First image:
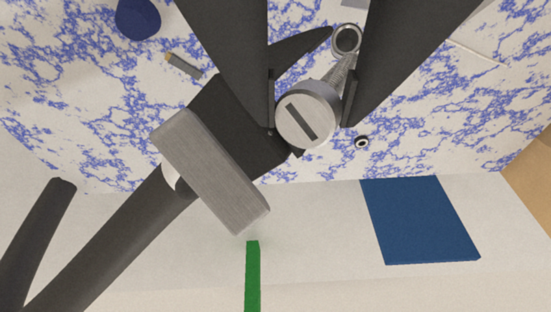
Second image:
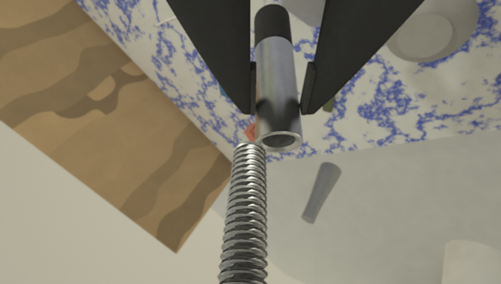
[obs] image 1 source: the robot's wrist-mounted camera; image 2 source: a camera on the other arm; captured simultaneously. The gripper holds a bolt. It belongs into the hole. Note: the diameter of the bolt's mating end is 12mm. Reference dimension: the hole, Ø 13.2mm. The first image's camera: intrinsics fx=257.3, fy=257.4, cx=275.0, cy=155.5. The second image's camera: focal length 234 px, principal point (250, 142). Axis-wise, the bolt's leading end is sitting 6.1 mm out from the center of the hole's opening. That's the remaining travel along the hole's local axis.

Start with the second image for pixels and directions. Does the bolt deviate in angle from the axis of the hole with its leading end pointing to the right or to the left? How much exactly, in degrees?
1° right

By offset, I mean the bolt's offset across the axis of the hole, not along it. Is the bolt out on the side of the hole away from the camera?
No

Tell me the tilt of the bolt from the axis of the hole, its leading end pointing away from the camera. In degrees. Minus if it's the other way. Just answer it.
21

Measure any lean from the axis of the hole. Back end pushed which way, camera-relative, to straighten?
Away from the camera.
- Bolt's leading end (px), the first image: (351, 62)
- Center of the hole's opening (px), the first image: (347, 39)
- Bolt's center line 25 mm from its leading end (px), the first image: (340, 75)
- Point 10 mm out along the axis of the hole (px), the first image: (348, 38)
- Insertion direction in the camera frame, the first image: [0.20, -0.32, 0.93]
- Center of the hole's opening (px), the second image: (279, 143)
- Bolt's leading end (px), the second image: (249, 152)
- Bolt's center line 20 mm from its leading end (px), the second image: (247, 200)
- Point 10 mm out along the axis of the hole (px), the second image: (280, 167)
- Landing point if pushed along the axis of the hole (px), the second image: (249, 137)
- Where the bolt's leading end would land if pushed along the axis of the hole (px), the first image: (350, 62)

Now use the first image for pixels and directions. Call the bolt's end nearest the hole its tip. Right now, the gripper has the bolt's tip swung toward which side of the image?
Right

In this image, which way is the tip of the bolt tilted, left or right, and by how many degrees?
Right, 14 degrees
